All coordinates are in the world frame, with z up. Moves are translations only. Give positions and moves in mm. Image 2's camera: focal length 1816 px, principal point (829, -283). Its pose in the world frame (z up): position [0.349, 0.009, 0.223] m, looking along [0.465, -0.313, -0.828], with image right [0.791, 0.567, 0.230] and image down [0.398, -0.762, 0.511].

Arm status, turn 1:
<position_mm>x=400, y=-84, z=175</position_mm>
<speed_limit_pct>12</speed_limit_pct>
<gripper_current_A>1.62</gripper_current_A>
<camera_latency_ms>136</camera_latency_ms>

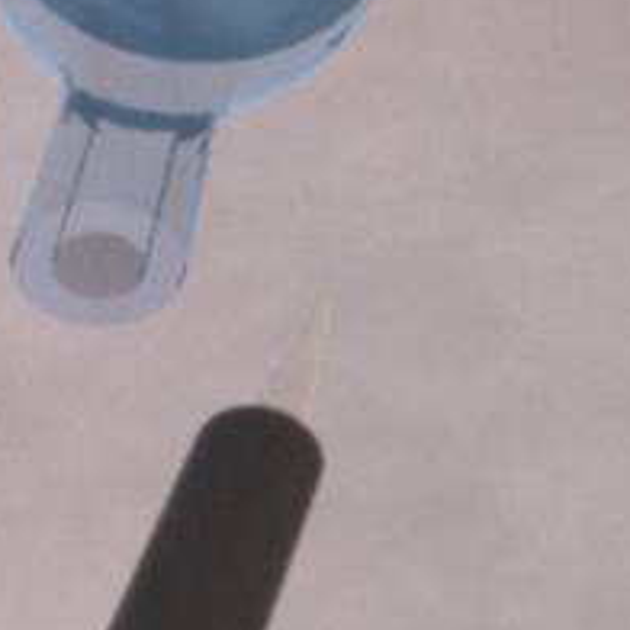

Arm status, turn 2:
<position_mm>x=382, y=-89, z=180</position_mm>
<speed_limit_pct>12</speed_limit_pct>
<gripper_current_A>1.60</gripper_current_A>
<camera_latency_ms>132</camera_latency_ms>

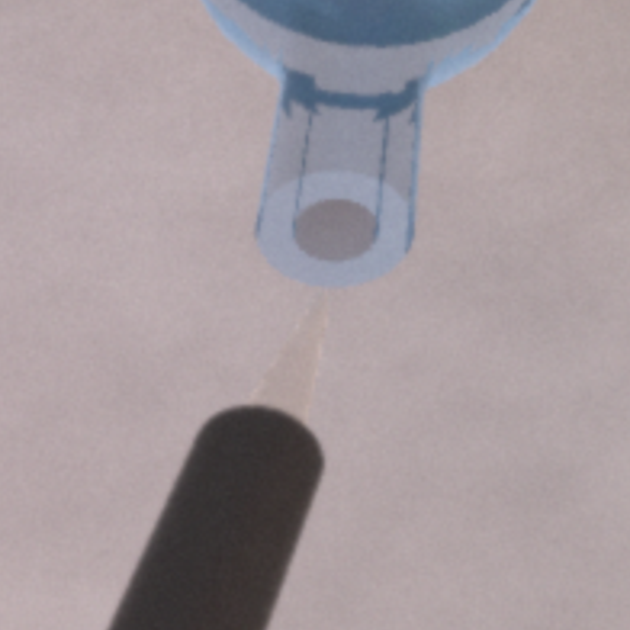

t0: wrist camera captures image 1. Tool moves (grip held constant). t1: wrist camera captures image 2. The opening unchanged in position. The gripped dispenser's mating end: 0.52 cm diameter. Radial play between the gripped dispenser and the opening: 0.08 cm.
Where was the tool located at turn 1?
x=400, y=-84, z=175

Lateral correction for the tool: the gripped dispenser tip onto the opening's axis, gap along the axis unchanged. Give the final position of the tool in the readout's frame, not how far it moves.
x=383, y=-90, z=180

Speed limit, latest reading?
12%
